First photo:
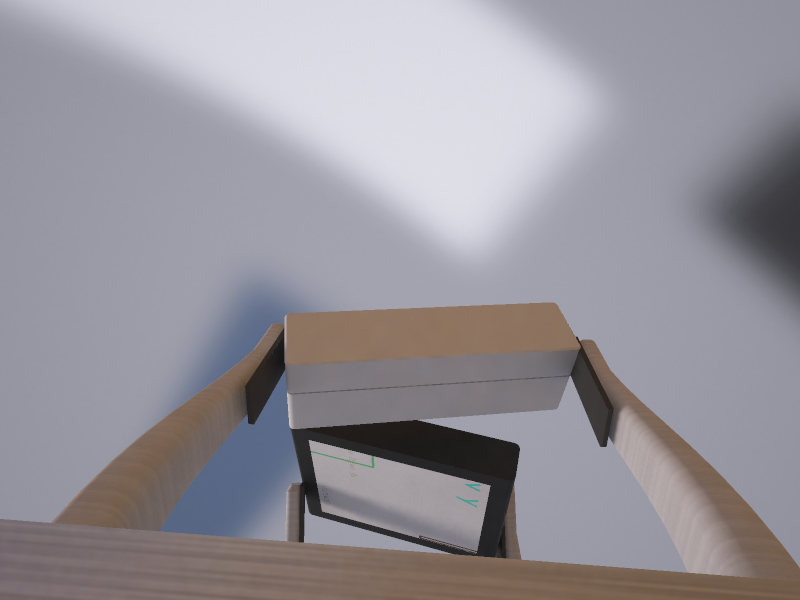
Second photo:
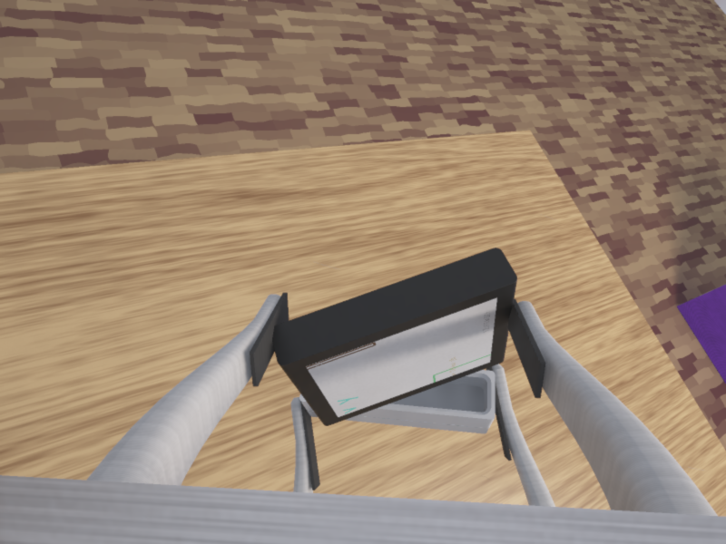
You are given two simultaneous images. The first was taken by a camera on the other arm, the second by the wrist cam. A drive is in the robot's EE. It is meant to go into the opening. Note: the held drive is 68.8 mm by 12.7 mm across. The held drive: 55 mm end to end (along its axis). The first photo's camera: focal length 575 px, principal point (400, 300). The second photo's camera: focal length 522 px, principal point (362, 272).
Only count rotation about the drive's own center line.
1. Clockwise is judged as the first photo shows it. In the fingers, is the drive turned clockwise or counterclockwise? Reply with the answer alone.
Clockwise

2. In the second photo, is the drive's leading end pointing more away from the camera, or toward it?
Away

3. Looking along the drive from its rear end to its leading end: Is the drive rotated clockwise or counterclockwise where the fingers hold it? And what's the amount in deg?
Counterclockwise, 21°
